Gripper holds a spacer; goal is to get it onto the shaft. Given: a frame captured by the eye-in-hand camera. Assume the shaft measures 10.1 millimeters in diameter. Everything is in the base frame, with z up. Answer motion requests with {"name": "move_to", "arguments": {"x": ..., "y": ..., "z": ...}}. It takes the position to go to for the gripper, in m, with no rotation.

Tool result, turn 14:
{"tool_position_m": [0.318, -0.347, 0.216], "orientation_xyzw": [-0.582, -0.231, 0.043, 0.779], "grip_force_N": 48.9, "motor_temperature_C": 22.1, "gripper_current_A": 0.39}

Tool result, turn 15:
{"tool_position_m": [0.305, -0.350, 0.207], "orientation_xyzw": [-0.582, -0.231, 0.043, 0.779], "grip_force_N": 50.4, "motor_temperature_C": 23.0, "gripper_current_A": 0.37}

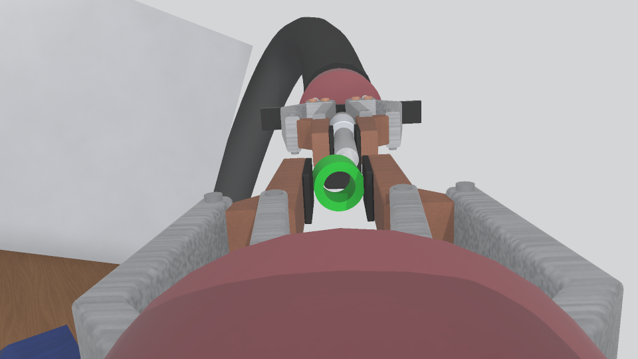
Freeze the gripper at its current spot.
{"name": "move_to", "arguments": {"x": 0.305, "y": -0.350, "z": 0.207}}
